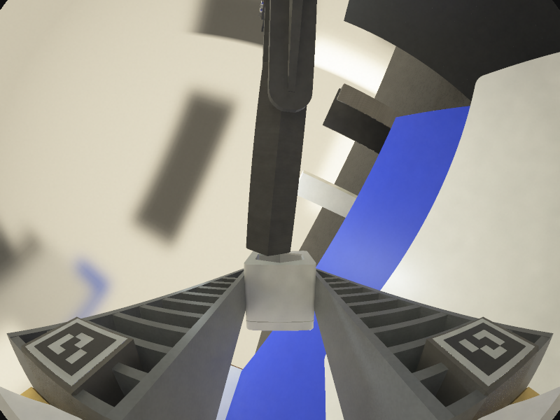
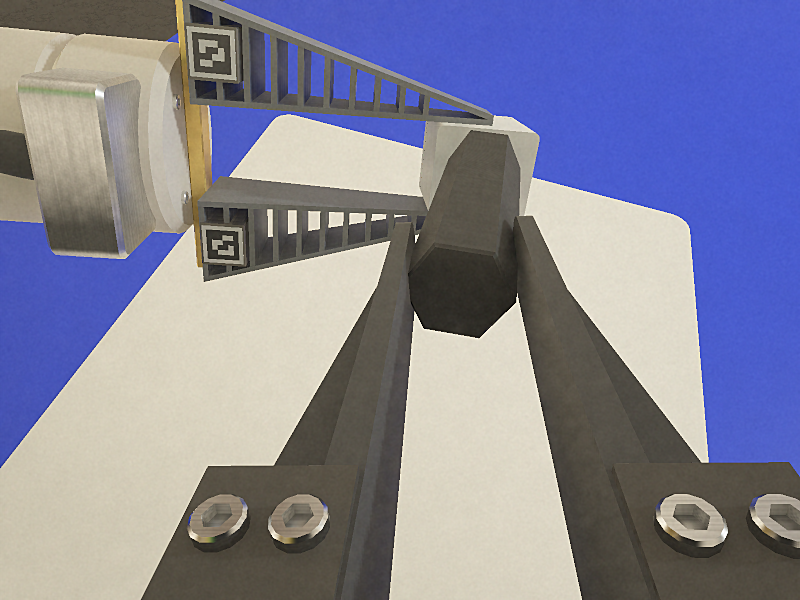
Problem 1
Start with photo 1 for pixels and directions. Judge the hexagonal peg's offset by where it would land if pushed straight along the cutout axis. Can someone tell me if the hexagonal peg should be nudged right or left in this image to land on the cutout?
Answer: It should be nudged right.
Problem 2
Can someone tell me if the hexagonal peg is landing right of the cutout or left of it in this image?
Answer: It's landing left of it.
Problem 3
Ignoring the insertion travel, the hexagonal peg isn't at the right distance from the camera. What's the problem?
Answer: It's too close to the camera.
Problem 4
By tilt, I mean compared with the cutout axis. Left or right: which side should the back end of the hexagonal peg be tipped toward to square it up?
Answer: Left
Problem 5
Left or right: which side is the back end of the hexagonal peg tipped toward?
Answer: Right
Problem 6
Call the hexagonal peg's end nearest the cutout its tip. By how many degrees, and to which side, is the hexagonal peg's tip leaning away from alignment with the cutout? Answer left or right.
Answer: 5 degrees, left
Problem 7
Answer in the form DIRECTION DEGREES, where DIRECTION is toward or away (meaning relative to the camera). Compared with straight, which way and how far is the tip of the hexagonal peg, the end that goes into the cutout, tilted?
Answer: away 15
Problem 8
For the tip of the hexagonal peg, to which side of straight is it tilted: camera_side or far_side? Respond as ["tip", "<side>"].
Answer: ["tip", "far_side"]
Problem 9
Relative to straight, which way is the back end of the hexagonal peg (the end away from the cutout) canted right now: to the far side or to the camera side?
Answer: Camera side
